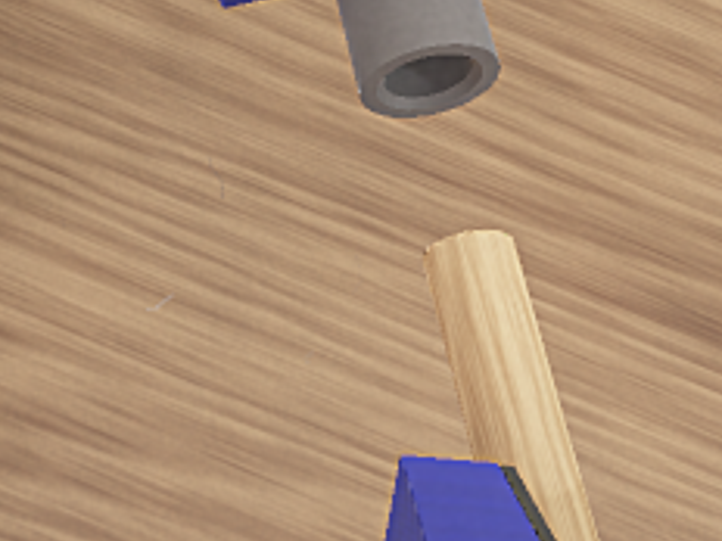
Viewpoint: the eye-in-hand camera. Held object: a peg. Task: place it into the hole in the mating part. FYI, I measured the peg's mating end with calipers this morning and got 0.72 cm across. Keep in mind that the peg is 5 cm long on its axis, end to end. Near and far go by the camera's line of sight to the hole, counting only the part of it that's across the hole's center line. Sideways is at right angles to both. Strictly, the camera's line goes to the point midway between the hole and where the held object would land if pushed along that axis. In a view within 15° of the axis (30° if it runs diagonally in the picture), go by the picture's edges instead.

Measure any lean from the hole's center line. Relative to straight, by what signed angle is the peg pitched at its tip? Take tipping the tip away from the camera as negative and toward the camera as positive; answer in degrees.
+6.1°
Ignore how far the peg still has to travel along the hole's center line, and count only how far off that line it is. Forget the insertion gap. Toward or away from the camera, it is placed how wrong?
Too much toward the camera
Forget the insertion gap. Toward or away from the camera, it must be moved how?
Away from the camera
